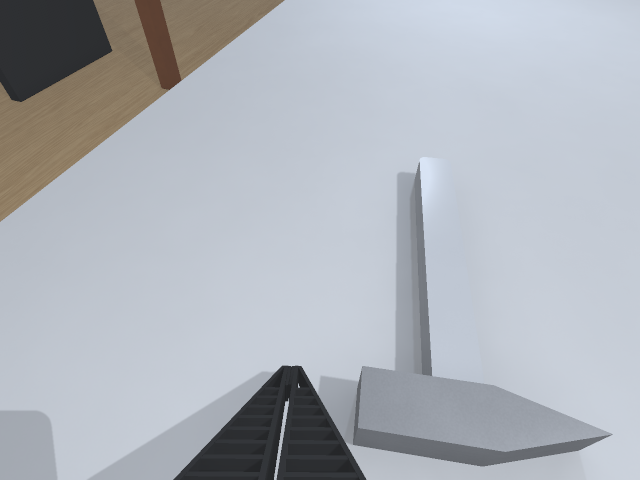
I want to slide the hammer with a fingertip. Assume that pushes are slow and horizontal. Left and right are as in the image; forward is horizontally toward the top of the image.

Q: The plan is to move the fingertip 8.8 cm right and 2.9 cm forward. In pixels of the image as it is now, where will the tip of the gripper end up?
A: [480, 313]

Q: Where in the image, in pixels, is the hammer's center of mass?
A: [448, 396]

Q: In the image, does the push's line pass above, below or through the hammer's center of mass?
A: Above it

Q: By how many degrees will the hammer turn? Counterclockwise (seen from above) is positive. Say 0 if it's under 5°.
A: -36
